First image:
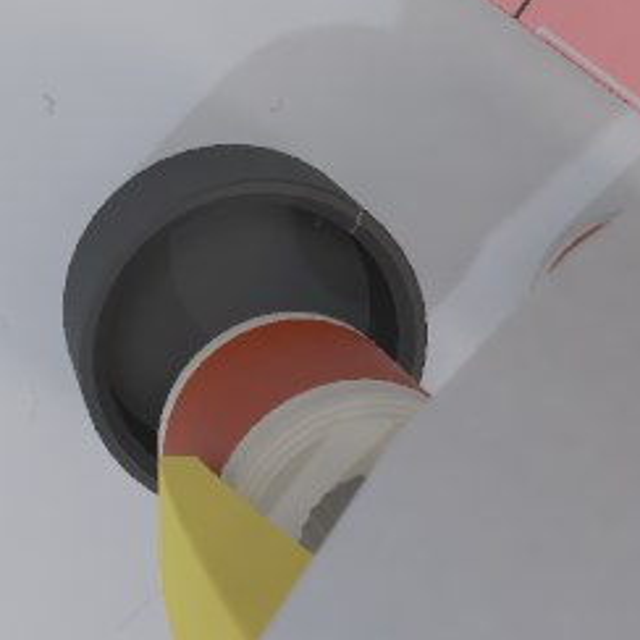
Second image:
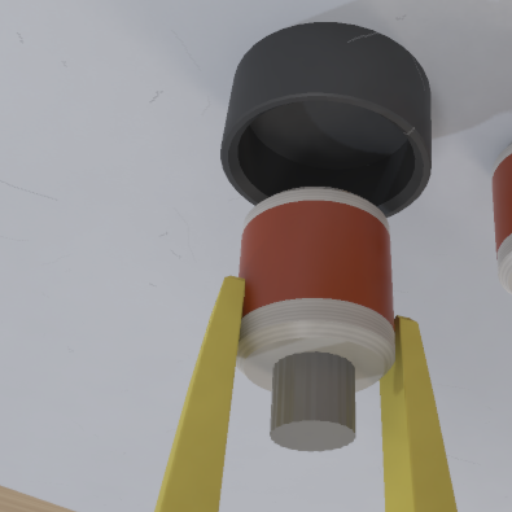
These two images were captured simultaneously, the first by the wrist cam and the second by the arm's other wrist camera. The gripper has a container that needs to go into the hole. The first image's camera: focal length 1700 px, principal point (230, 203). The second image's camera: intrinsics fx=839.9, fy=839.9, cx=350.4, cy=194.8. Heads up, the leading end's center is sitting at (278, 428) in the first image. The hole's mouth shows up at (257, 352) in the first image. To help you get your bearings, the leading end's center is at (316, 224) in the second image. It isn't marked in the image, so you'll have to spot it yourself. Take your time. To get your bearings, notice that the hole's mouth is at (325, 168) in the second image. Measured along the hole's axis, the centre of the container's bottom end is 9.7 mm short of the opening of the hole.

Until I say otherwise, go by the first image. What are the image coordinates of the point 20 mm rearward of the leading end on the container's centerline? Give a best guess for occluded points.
(333, 498)
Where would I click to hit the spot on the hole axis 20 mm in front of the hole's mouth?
(296, 413)
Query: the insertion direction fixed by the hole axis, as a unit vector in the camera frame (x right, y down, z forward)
[-0.19, -0.24, 0.95]
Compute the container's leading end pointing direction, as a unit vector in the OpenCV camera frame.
[-0.25, -0.23, 0.94]
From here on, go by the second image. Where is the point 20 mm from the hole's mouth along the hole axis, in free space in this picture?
(318, 252)
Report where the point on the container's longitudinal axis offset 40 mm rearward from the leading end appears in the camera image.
(313, 420)
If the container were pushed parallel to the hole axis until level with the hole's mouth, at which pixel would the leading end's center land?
(320, 185)
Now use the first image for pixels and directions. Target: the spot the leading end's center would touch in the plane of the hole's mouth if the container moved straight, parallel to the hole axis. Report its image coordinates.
(260, 398)
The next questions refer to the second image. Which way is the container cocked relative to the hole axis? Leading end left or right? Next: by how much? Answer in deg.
Left, 3.5 deg
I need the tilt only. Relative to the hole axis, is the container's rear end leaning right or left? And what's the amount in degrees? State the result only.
Right, 3.5 deg
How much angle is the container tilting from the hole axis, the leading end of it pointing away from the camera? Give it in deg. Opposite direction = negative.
-0.3
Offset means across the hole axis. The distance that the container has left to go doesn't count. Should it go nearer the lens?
Yes
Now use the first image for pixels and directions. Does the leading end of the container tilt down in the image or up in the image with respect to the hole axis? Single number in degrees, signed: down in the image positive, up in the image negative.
0.4
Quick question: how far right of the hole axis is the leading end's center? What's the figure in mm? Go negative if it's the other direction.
0.4
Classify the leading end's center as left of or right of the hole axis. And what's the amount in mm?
Right, 0.4 mm
